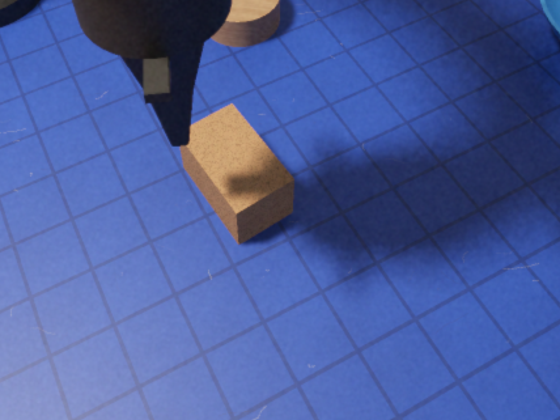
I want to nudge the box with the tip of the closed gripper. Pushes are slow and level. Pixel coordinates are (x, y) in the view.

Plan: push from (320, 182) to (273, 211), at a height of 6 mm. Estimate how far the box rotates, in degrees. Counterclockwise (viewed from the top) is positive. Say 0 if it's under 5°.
-24
